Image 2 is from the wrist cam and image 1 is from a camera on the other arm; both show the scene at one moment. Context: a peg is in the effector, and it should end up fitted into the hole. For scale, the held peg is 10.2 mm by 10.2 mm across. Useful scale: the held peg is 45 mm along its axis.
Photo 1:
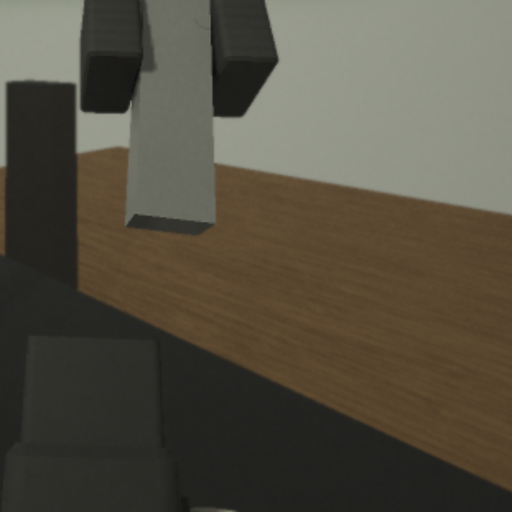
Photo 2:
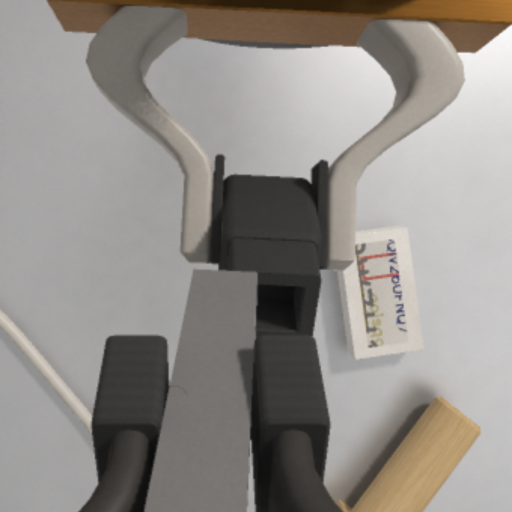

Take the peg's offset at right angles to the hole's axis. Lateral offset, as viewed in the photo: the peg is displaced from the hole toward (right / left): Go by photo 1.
Right
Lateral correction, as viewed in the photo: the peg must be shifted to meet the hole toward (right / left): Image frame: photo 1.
Left
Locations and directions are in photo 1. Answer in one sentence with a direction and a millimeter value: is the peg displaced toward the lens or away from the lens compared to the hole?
It is displaced 12 mm toward the lens.
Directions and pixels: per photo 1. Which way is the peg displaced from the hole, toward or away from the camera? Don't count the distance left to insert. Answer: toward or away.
toward
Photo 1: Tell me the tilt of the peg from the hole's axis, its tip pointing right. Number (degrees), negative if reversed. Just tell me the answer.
-4.3
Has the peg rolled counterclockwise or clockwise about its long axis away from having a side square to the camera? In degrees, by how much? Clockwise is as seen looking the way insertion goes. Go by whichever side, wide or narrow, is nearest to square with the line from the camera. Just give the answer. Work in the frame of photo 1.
counterclockwise, 10.0°
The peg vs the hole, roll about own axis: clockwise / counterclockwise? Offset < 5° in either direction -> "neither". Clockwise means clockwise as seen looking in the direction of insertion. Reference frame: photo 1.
neither
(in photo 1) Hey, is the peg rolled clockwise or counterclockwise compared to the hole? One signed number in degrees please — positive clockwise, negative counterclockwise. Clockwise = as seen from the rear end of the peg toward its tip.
-2.7
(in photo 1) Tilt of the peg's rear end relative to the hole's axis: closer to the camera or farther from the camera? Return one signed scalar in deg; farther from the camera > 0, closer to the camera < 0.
-5.0
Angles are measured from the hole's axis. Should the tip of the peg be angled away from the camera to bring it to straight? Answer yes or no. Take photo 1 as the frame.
no
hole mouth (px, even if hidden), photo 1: [92, 345]
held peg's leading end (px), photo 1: [167, 225]
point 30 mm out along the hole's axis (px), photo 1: [95, 130]
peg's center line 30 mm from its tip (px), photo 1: [170, 22]
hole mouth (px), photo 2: [272, 308]
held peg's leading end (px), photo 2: [224, 297]
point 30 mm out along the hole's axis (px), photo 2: [282, 444]
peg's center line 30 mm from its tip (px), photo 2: [208, 438]
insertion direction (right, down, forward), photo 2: [0.02, -0.49, 0.87]
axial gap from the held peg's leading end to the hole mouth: 12 mm
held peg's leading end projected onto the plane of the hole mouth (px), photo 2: [225, 251]
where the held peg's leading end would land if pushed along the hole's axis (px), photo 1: [174, 336]
